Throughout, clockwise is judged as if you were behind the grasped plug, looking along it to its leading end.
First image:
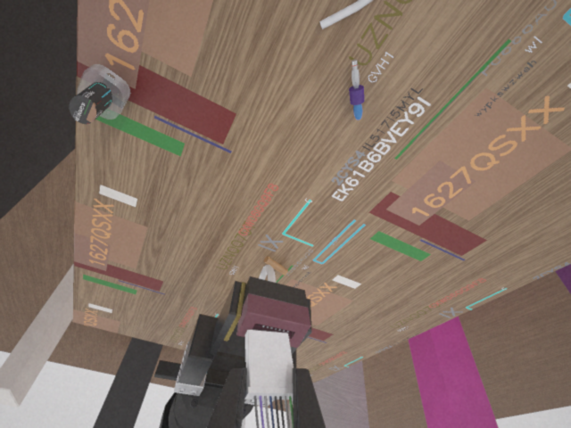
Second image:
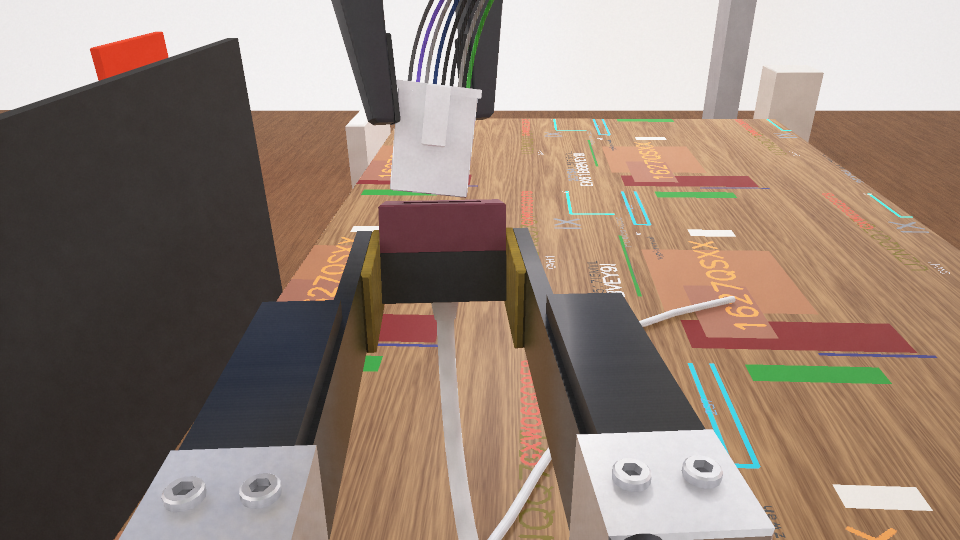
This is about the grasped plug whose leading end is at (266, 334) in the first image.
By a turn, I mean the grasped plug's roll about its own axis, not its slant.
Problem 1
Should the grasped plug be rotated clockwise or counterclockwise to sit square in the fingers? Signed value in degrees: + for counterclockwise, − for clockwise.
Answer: 20
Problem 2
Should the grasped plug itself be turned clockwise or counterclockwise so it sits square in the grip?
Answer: Counterclockwise
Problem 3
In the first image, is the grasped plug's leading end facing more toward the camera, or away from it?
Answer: Away
